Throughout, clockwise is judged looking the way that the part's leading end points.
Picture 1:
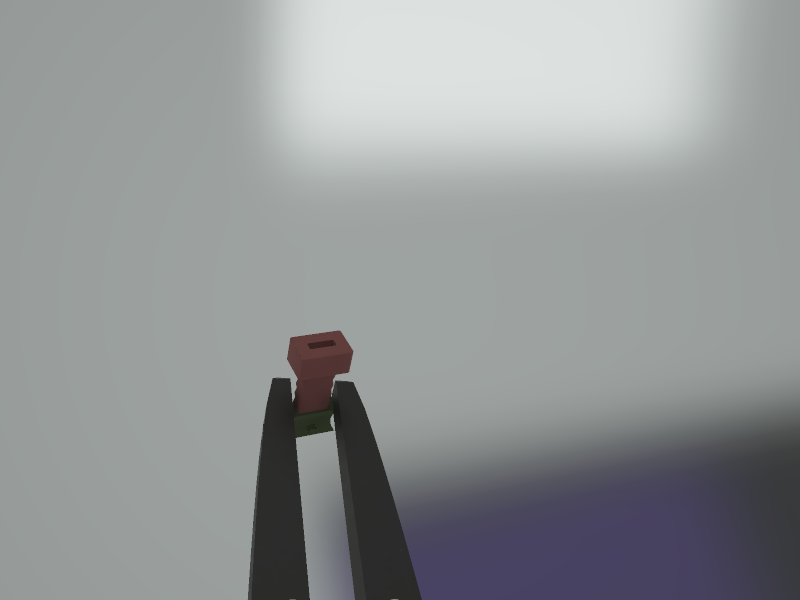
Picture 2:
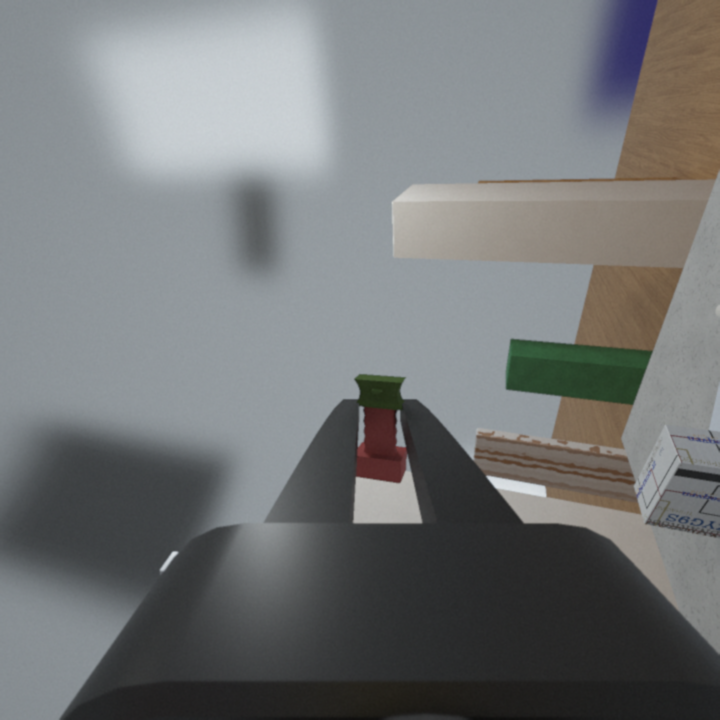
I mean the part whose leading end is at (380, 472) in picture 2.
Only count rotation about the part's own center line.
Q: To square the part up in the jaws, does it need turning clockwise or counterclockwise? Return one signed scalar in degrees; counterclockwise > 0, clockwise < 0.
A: +17
